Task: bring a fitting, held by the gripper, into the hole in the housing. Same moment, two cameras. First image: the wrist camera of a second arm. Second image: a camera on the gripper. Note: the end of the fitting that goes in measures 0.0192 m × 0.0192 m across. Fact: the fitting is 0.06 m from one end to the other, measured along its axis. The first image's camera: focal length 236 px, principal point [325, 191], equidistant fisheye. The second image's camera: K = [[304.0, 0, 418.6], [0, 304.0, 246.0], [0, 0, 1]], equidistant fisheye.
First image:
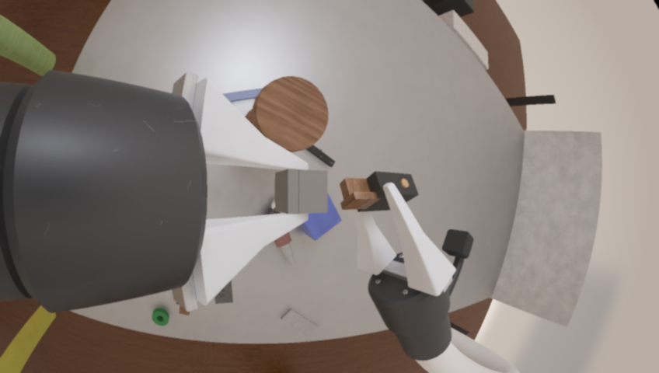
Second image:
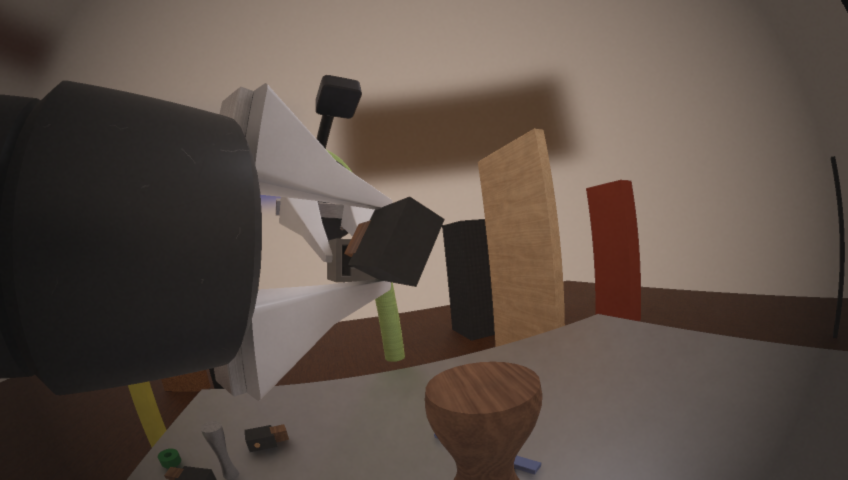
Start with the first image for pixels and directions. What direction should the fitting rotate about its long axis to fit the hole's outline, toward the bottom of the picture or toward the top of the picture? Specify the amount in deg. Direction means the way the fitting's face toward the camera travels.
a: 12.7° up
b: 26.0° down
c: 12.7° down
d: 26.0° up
b

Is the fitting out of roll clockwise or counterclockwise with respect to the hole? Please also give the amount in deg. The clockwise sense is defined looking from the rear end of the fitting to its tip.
26.0° clockwise

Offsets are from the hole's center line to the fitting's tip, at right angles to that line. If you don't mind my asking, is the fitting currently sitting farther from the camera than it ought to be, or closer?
closer

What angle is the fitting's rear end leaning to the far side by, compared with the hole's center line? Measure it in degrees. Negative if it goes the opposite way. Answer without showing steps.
+0.2
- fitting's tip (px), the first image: [345, 192]
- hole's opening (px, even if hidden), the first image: [317, 191]
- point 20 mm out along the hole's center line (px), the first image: [341, 191]
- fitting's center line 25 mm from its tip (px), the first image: [371, 192]
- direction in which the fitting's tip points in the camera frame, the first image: [-0.87, -0.01, -0.49]
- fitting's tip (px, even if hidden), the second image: [364, 246]
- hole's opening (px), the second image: [356, 260]
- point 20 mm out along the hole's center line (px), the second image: [367, 260]
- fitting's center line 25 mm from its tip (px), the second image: [380, 244]
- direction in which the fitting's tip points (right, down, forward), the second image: [-0.48, 0.03, 0.87]
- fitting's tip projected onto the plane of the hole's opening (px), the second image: [356, 247]
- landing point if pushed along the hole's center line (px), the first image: [323, 192]
